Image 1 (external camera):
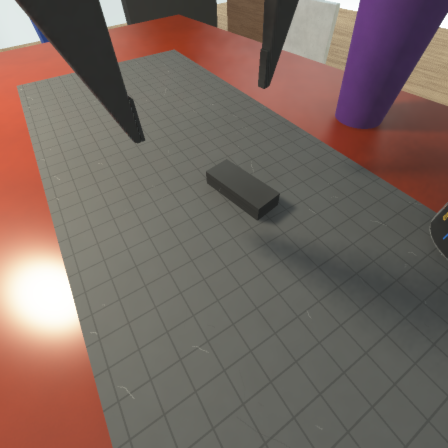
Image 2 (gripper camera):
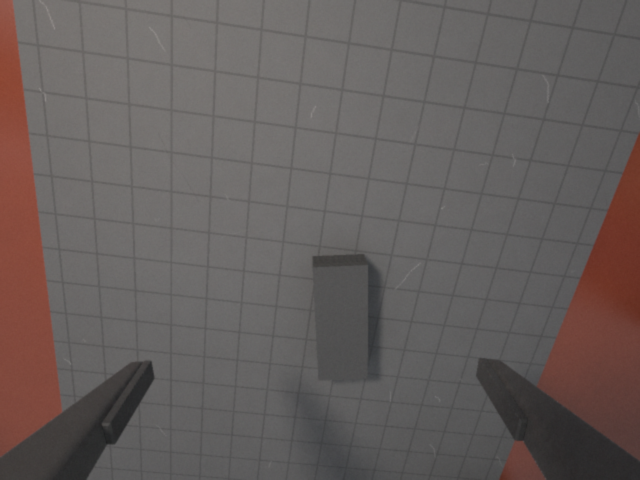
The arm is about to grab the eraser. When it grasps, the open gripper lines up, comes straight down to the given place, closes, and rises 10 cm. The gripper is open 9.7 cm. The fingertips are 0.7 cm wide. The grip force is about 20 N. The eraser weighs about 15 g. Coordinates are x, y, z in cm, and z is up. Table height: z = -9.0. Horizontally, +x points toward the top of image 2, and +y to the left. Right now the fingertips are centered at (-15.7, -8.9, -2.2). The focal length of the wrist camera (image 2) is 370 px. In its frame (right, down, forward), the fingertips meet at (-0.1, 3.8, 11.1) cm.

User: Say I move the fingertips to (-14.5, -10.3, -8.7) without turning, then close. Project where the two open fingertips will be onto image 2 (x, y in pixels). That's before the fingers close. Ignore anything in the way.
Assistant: (238, 250) and (450, 249)

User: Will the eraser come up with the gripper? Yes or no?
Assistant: No
